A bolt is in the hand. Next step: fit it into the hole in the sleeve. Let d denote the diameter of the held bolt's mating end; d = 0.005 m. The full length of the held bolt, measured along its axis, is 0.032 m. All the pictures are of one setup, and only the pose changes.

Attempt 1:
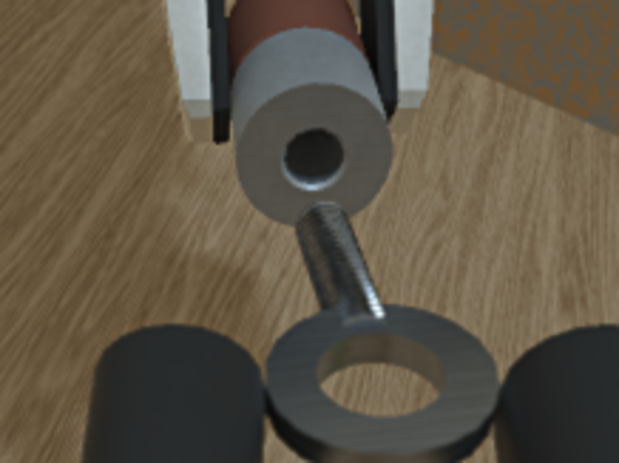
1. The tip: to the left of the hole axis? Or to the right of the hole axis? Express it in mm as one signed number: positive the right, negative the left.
-0.6
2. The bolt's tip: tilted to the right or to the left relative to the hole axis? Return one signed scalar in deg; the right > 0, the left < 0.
-5
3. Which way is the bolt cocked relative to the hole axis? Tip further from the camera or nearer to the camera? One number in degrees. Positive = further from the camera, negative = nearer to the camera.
-2
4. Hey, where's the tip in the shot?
(321, 223)
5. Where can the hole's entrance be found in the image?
(314, 159)
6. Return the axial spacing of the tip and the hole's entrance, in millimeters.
16.2

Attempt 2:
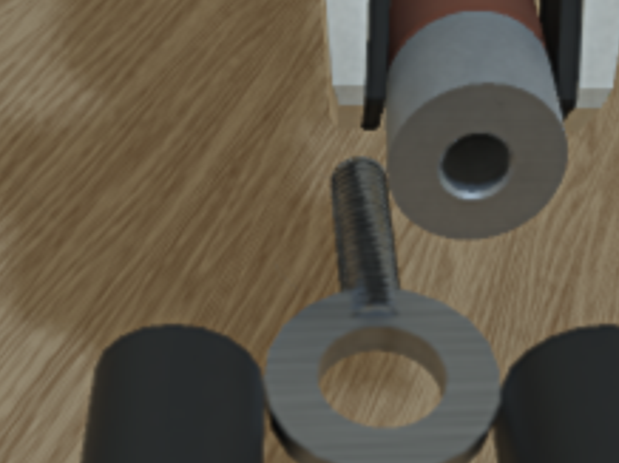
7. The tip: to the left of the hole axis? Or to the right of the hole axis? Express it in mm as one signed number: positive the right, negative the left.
-10.3
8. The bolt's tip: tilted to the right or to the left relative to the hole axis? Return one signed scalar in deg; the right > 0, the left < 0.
-3
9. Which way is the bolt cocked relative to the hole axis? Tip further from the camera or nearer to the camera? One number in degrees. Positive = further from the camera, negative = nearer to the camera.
-10
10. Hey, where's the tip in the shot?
(358, 177)
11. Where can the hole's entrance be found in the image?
(476, 166)
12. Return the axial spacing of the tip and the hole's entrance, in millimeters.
4.8
